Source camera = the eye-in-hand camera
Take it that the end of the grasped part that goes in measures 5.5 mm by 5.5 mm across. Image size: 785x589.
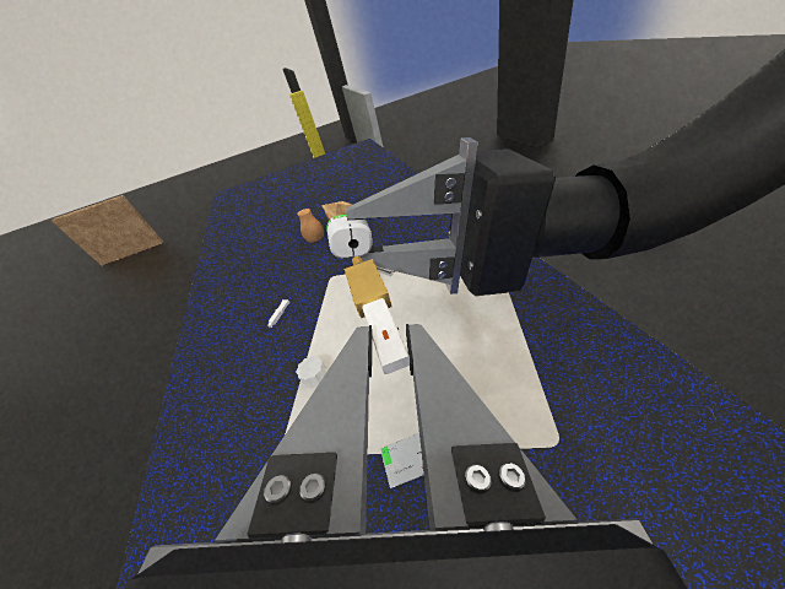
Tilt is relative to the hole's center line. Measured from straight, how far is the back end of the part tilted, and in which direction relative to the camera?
2°, toward the camera
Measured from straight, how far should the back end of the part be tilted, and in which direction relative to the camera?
2°, away from the camera
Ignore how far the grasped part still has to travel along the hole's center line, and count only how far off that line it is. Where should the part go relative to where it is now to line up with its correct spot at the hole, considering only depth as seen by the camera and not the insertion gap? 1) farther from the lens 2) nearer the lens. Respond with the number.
2
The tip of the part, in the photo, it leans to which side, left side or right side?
left
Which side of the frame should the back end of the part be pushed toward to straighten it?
Left
